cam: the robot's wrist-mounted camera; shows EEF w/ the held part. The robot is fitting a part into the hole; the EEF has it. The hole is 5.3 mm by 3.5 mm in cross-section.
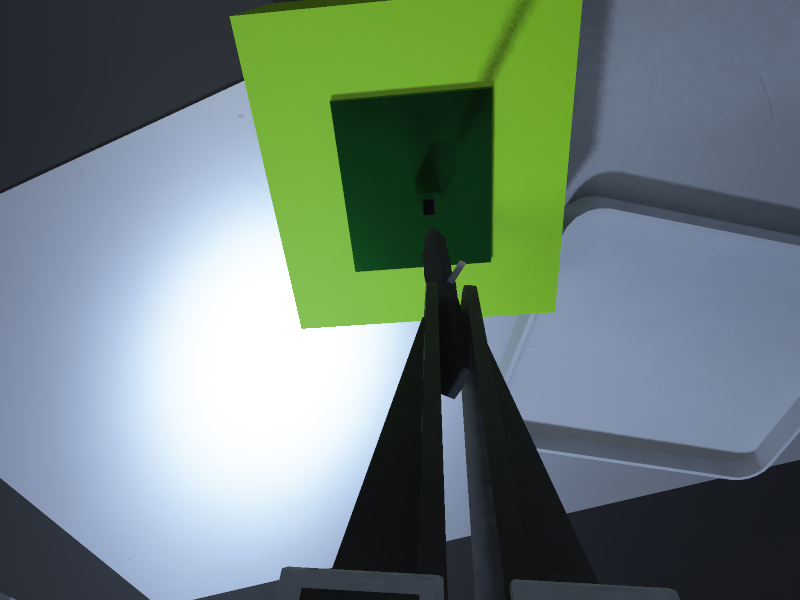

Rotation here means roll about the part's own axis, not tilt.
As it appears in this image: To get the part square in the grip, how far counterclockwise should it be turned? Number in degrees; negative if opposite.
25.5
